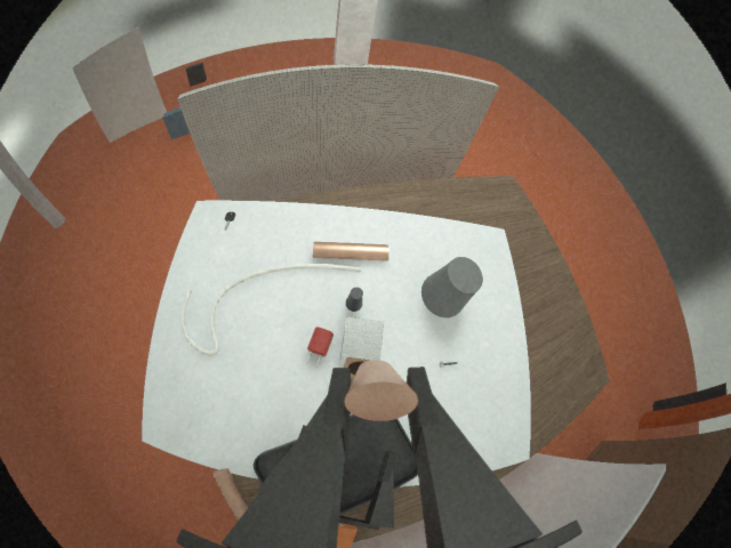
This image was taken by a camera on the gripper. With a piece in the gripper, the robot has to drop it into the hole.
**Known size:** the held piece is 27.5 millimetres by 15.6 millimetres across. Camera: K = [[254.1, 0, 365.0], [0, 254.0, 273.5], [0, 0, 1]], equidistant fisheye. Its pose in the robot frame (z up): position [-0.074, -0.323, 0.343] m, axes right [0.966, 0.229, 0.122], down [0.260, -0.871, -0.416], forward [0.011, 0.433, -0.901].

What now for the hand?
Tilt the piece's tail end 8.1 degrees right and 9.7 degrees up in the image, pivoting on its tip. Twist it 7.1 degrees clockwise, as seen from its tail end. Shift the piece 5 mm left and 4 mm up in the image. Then guide it straight in.

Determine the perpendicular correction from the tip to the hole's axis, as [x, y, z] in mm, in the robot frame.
[-5.7, 2.3, 0.0]

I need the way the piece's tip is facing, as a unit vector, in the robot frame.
[0.10, 0.20, -0.98]

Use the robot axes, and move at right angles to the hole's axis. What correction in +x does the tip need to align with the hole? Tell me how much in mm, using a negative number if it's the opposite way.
-6

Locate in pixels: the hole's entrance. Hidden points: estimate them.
(361, 369)

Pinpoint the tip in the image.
(375, 369)

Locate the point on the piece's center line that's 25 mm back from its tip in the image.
(376, 372)

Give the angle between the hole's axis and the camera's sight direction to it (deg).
7.0

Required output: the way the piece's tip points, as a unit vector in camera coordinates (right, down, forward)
[0.02, 0.26, 0.97]

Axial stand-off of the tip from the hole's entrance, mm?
Hard to tell from nearly end-on: about 46 to 74 mm. A look from the side would help.

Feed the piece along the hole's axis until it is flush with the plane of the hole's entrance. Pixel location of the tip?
(366, 372)
